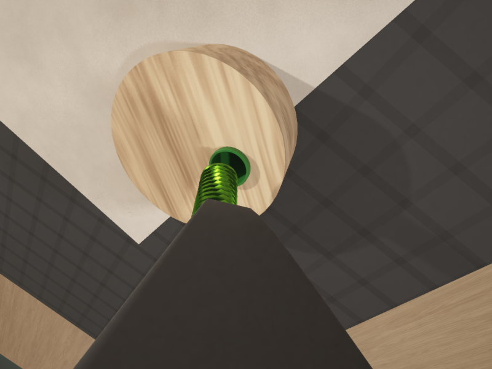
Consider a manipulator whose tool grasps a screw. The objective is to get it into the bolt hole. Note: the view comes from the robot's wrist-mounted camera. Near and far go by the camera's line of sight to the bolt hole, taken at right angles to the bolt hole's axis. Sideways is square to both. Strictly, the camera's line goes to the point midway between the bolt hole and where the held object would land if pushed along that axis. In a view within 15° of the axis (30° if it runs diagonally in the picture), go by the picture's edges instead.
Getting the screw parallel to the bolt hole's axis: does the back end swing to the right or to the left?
left
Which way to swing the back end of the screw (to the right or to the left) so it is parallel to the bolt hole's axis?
left
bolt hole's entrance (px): (228, 168)
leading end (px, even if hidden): (219, 178)
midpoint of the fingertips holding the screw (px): (213, 249)
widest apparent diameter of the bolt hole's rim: 38 px
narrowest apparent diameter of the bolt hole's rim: 31 px
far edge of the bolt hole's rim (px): (219, 180)
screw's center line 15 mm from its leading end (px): (217, 195)
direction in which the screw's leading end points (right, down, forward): [0.00, -0.58, 0.81]
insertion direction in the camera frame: [0.30, -0.48, 0.83]
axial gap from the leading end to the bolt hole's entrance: 13.6 mm
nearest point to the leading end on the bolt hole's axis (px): (219, 180)
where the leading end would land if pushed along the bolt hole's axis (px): (228, 166)
